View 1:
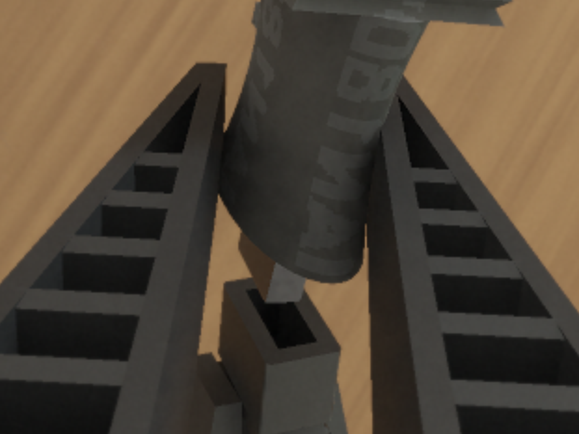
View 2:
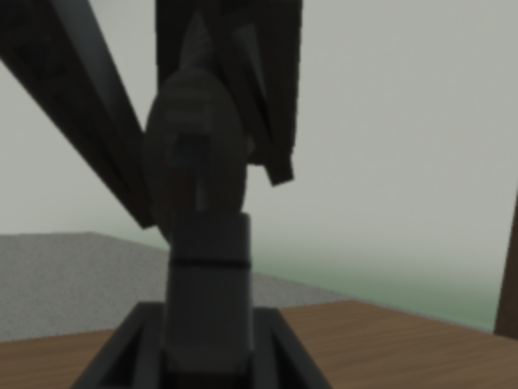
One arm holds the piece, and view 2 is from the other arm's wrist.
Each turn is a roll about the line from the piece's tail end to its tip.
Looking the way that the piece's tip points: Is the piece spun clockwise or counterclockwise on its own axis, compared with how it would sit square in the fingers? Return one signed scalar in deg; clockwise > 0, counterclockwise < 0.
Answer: -21

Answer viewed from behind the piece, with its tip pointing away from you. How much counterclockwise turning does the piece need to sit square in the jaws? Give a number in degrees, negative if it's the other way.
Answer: -21

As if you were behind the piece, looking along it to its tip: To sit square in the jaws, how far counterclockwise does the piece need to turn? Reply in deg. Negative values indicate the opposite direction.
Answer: -21

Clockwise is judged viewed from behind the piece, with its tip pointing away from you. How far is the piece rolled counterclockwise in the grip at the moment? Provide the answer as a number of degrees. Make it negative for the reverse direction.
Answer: 21
